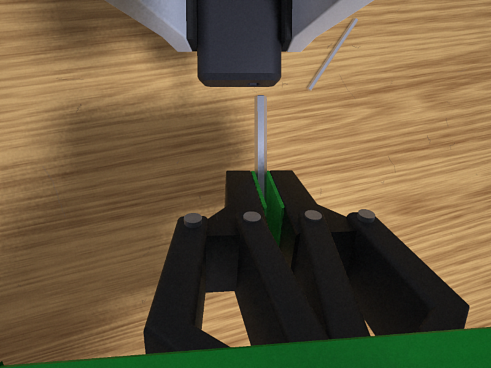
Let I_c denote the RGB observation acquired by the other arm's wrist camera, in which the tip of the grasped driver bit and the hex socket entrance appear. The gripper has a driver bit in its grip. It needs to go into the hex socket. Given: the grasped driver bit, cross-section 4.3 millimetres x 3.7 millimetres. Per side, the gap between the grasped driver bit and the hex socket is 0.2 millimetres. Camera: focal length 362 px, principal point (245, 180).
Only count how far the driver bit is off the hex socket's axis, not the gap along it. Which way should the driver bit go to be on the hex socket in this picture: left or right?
left
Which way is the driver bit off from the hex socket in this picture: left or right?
right
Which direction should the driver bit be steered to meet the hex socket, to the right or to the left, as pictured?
It should be steered to the left.
